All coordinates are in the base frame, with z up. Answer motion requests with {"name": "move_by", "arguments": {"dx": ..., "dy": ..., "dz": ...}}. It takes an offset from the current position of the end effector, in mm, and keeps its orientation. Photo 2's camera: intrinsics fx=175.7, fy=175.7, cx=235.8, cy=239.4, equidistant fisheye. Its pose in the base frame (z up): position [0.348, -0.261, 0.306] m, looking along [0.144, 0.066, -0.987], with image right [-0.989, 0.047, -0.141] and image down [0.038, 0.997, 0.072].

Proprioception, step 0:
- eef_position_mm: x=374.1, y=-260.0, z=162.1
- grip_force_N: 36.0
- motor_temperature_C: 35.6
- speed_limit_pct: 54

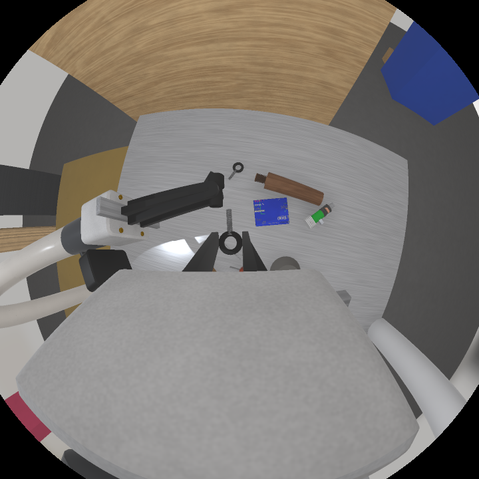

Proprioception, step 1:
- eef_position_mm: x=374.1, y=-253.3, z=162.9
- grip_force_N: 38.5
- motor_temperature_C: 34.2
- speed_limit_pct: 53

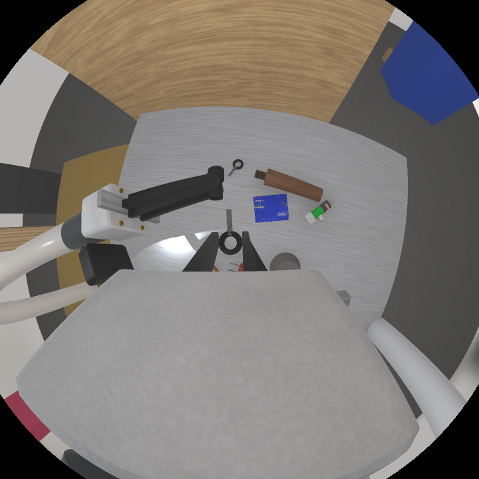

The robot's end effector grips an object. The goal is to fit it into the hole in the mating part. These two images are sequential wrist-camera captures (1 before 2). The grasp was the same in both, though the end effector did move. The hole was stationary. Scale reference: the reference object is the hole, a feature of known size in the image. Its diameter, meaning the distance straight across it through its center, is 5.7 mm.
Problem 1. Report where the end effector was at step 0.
x=374.1, y=-260.0, z=162.1
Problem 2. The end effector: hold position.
{"name": "move_by", "arguments": {"dx": 0.0, "dy": 0.0, "dz": 0.0}}
